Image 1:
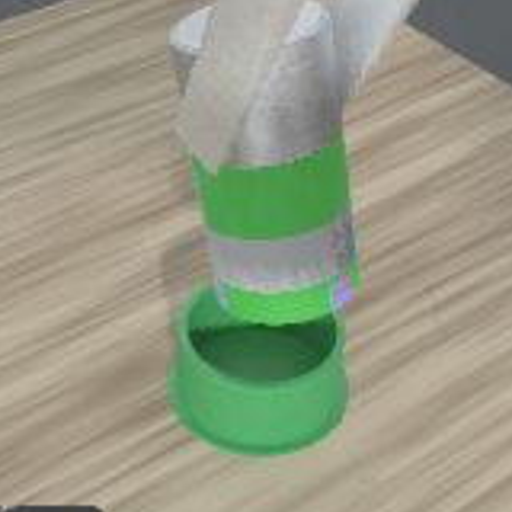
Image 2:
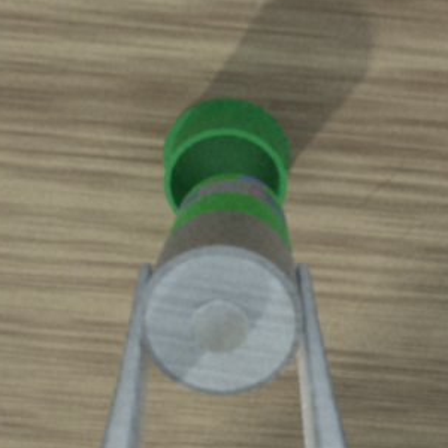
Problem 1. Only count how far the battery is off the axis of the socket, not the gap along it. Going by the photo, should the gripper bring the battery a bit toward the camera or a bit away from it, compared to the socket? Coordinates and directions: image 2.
A bit toward the camera, 4.0 mm.
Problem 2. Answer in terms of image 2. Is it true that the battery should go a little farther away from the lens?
No
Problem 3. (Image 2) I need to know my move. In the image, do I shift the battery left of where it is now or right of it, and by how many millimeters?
Left of it, 1.9 mm
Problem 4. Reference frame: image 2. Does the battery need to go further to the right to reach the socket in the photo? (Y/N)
N
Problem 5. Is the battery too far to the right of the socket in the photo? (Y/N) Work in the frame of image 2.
Y
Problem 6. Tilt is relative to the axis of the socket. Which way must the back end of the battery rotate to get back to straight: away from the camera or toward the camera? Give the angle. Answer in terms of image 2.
Away from the camera, 14°
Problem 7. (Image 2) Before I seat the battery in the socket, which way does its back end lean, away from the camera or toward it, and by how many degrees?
Toward the camera, by 14 degrees.
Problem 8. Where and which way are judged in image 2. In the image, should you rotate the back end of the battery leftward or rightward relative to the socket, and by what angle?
Rightward, 2°
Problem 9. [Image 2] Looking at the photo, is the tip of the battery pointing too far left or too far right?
It's pointing too far right.
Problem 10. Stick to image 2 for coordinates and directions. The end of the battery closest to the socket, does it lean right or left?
It leans right.
